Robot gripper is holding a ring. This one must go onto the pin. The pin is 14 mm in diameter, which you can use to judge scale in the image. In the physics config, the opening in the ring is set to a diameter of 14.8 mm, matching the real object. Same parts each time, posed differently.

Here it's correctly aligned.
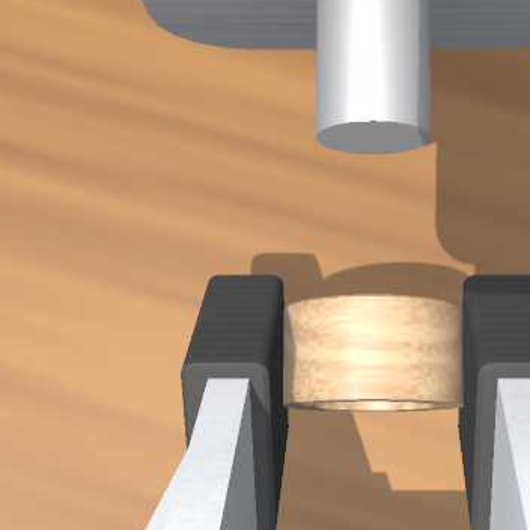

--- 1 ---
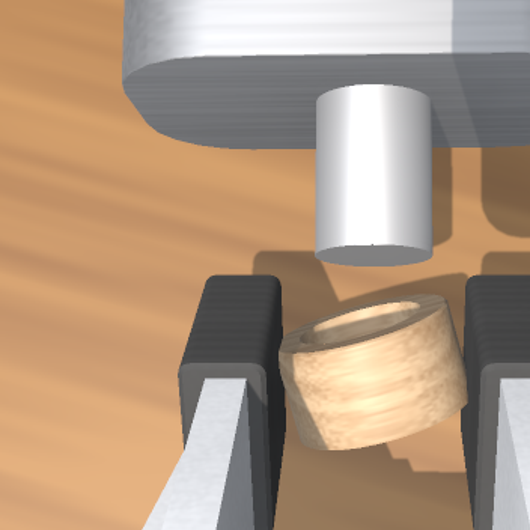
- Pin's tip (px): [373, 256]
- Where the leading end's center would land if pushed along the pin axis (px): [359, 255]

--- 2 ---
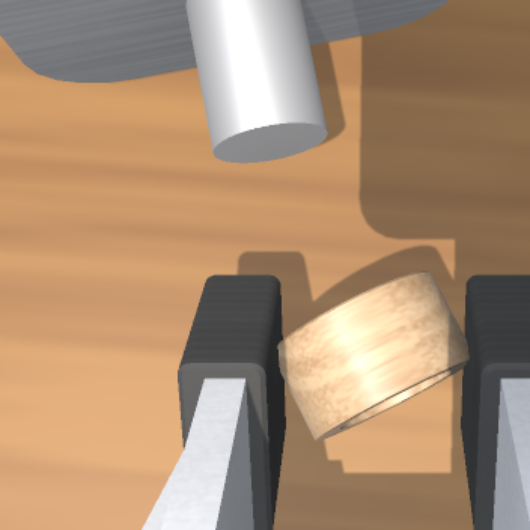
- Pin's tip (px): [270, 143]
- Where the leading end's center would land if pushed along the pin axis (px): [316, 138]

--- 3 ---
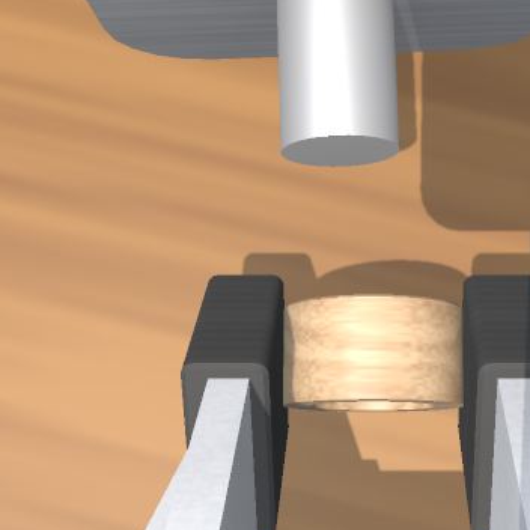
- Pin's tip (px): [340, 151]
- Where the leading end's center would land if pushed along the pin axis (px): [367, 159]

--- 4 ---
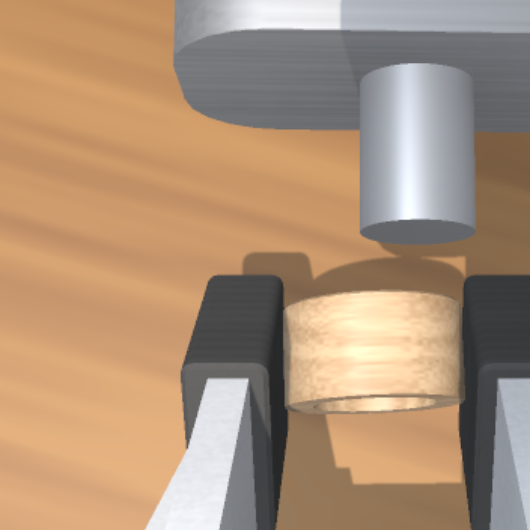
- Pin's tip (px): [417, 232]
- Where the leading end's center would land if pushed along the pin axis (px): [371, 231]

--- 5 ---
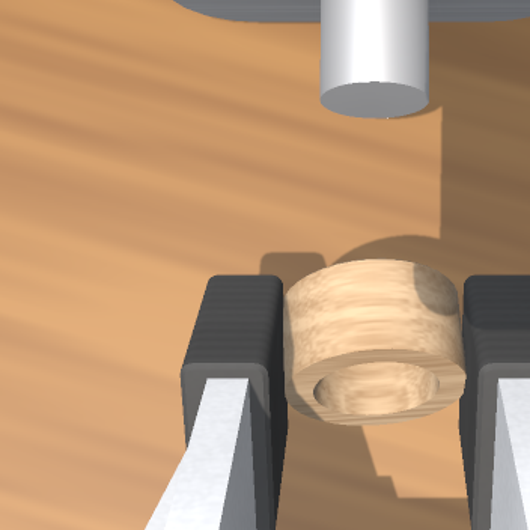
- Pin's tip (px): [374, 100]
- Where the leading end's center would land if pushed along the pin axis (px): [370, 90]

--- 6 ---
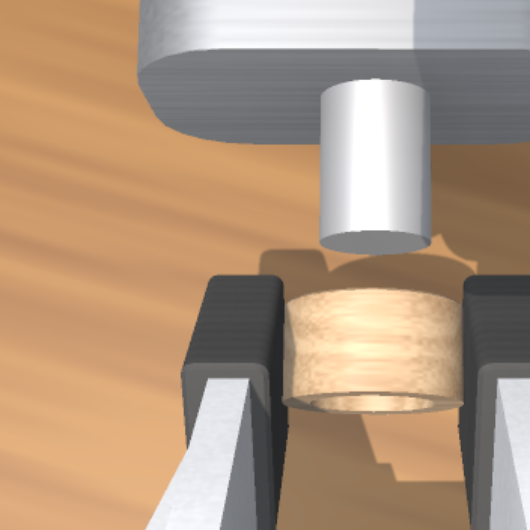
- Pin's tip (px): [375, 243]
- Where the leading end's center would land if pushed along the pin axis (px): [373, 234]

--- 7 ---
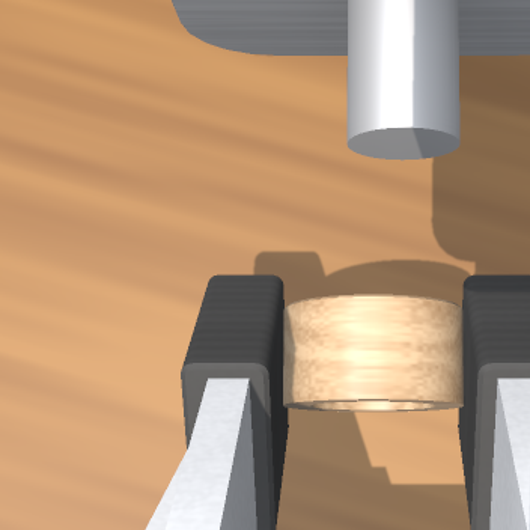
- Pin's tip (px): [403, 144]
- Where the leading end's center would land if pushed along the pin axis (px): [373, 138]
